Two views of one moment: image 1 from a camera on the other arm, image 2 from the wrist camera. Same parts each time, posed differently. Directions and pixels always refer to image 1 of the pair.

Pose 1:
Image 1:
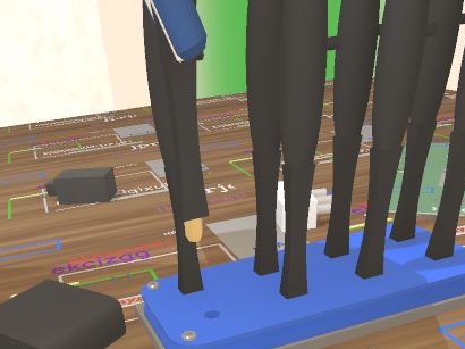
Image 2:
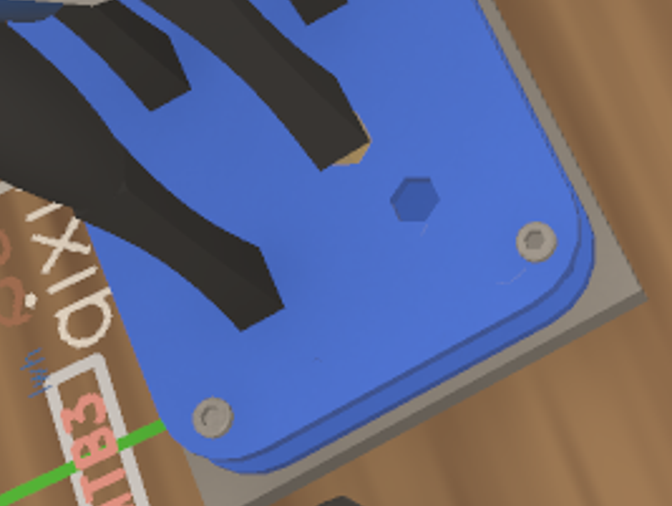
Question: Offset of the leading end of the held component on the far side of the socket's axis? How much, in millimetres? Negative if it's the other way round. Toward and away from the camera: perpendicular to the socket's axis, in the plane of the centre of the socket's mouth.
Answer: -1.3
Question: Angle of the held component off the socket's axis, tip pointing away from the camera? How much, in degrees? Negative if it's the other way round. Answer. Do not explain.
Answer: 0.0
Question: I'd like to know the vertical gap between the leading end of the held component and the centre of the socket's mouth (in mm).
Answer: 25.0 mm

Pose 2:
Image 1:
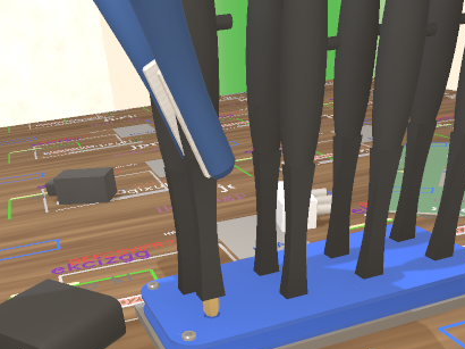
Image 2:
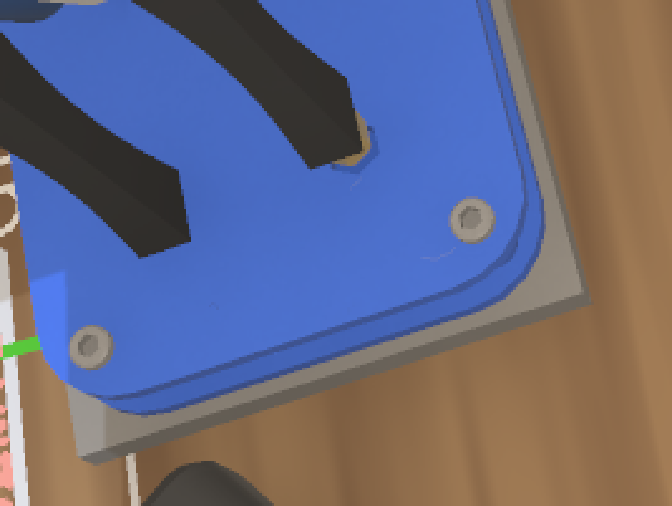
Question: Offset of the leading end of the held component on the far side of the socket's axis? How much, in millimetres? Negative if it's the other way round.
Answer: 0.0
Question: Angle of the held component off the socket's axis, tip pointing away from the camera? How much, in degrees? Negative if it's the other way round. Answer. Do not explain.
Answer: 0.0
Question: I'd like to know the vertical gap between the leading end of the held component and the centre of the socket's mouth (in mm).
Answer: 0.2 mm
